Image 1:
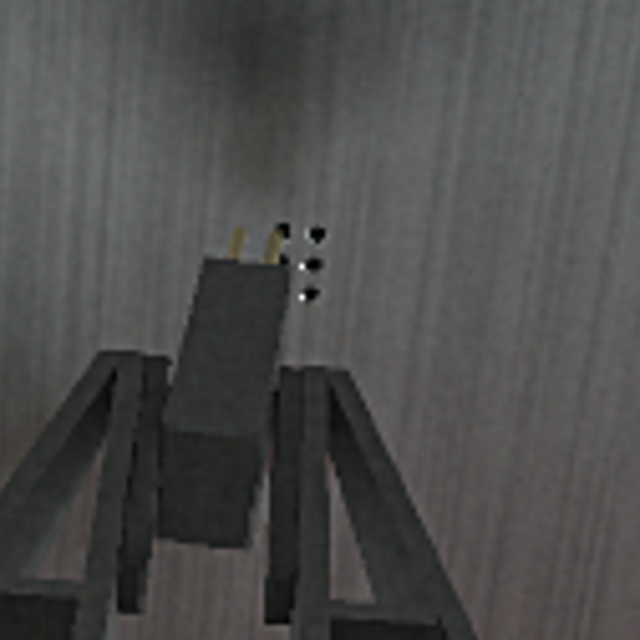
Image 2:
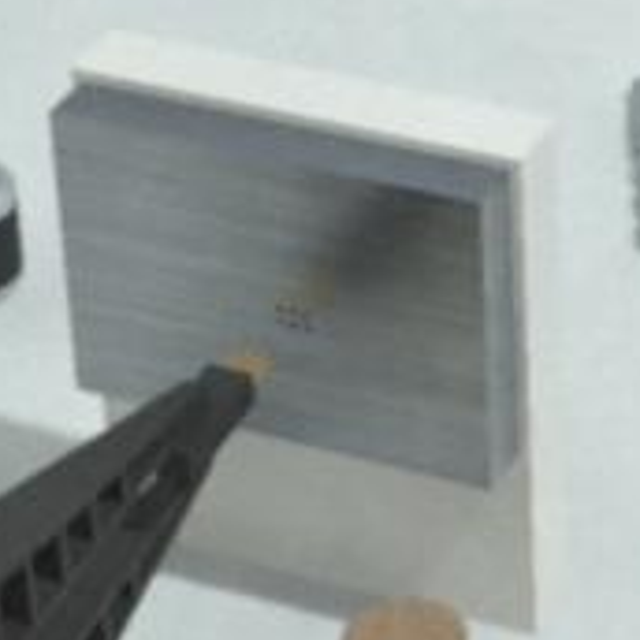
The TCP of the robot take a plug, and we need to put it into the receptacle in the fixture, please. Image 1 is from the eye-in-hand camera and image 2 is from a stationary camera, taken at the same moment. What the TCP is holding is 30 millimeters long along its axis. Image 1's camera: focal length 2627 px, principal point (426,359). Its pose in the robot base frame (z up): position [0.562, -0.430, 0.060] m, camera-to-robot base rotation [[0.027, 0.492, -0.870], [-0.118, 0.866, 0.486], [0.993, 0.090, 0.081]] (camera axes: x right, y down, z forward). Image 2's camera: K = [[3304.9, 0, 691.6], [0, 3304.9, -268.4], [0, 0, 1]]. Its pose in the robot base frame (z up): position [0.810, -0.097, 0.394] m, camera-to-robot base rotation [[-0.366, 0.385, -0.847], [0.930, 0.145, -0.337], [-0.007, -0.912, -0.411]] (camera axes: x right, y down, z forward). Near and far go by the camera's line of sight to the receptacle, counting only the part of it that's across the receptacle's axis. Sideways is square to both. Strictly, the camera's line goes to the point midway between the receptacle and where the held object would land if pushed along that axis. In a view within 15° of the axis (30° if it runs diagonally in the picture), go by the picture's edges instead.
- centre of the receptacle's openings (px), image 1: (297,265)
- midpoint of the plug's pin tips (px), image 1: (255,266)
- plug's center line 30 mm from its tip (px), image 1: (206,490)
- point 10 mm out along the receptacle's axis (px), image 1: (294,330)
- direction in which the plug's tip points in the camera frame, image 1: [0.04, -0.48, 0.87]
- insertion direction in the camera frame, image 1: [-0.03, -0.49, 0.87]
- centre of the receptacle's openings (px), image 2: (293,319)
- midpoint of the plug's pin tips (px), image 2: (253,355)
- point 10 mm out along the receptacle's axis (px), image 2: (265,350)
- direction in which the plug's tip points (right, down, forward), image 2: [0.36, -0.45, 0.82]
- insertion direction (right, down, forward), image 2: [0.37, -0.38, 0.85]
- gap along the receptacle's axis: 7.9 mm
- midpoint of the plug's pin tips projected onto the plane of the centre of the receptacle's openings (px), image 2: (275,330)
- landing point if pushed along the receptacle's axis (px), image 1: (258,216)

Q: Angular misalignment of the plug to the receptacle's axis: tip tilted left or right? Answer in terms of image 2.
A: left

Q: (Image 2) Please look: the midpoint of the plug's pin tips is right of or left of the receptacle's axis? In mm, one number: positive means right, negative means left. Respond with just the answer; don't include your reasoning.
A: -1.1

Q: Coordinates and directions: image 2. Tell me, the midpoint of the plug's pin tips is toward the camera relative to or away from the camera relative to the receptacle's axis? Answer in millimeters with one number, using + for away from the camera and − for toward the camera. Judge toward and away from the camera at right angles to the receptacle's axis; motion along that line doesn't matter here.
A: 4.8

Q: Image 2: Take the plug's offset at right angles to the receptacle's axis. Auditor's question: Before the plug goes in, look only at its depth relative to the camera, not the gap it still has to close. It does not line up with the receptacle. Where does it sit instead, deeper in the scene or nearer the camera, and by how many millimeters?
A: Deeper in the scene, 4.8 mm

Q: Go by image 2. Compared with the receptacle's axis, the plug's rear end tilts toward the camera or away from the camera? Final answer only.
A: away

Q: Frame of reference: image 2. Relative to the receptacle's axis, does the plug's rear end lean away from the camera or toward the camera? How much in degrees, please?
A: away, 3.1 deg

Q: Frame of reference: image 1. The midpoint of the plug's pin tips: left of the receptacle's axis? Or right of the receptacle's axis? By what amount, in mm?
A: left, 3.0 mm

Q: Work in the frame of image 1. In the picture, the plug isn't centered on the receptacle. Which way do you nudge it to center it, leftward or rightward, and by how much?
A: Rightward, 3.0 mm
